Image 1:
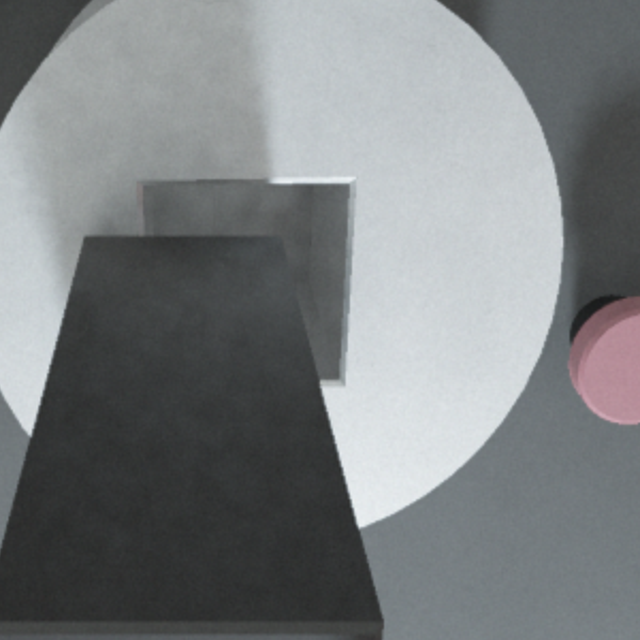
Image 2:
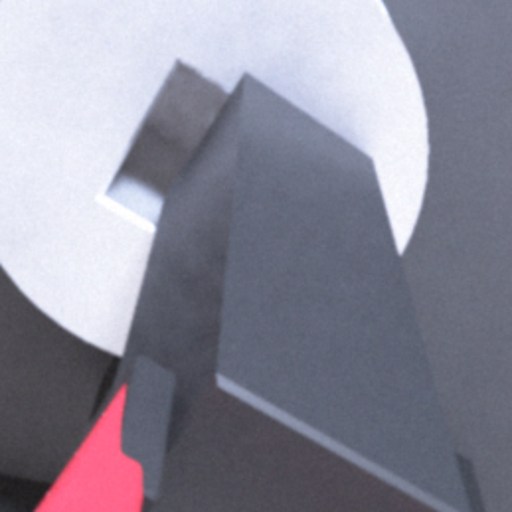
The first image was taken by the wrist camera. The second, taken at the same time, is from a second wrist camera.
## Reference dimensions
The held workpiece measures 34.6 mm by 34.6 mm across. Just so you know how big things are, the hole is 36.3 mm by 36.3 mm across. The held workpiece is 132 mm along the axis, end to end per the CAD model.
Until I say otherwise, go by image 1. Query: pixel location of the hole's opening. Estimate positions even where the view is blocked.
(245, 288)
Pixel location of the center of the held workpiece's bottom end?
(182, 329)
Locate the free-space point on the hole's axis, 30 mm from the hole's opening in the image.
(253, 342)
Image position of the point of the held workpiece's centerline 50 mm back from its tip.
(182, 436)
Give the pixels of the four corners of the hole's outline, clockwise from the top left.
(142, 186), (350, 183), (340, 382), (148, 384)
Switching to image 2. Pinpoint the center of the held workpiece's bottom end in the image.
(267, 177)
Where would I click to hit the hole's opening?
(208, 175)
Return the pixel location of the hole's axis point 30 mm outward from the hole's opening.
(200, 223)
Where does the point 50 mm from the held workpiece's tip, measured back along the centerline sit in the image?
(266, 266)
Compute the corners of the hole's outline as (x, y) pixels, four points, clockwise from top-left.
(179, 62), (317, 152), (233, 275), (101, 197)
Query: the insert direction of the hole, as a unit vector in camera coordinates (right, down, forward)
[0.01, -0.53, 0.85]
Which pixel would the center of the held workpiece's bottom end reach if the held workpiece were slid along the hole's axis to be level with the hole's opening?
(267, 176)
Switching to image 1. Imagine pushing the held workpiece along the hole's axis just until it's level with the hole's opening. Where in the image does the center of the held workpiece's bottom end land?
(182, 327)
